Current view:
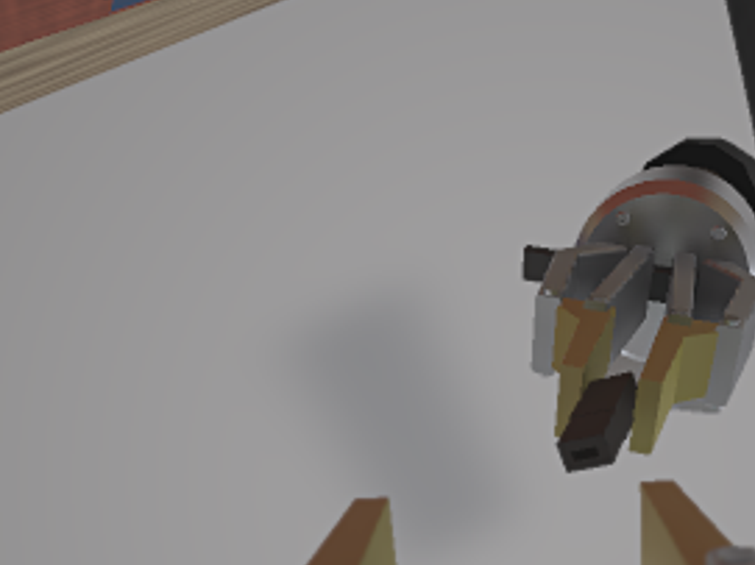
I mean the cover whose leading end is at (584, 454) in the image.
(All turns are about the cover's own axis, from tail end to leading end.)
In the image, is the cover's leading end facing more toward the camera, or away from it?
Toward
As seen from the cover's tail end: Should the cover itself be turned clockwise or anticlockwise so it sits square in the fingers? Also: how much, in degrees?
Anticlockwise, 25°
